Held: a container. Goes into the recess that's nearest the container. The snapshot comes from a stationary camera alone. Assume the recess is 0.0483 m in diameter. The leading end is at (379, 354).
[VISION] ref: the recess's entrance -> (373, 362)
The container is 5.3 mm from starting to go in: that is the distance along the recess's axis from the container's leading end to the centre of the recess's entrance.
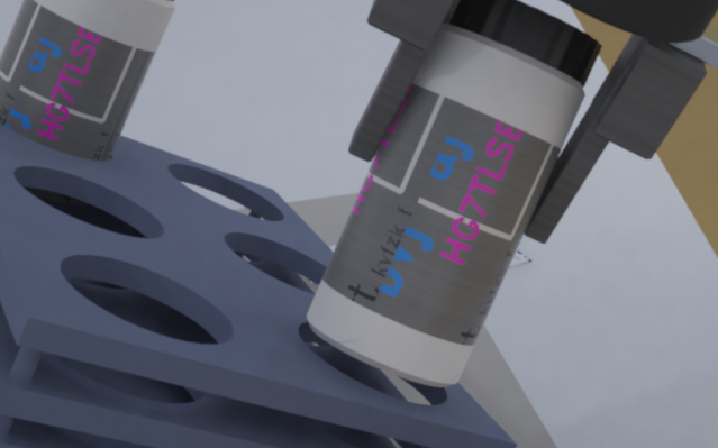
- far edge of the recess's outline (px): (383, 342)
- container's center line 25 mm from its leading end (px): (414, 274)
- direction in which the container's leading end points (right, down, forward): [-0.40, 0.91, 0.10]
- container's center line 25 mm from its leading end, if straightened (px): (417, 277)
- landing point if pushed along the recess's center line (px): (371, 370)
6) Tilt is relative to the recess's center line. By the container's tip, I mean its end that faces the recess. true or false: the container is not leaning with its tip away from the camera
true
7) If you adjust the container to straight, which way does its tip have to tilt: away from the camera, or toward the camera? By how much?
Away from the camera, 6 degrees
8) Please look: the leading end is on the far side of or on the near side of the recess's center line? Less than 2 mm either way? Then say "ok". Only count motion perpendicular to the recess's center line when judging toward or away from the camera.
near side
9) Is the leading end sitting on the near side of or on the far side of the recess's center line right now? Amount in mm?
8.3 mm to the near side
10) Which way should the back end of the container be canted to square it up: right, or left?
It should be canted right.
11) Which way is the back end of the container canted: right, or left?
It's canted left.
